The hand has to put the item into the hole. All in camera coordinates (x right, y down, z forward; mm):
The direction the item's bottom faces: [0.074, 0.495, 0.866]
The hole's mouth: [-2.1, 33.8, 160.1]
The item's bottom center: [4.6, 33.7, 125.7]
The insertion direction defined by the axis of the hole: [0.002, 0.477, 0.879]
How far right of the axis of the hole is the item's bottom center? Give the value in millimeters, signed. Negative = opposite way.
7

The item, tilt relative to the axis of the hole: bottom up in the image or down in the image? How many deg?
Down, 1°

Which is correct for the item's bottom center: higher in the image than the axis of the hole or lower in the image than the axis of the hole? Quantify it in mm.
Lower, 16 mm

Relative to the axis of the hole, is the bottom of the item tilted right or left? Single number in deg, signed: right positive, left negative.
4
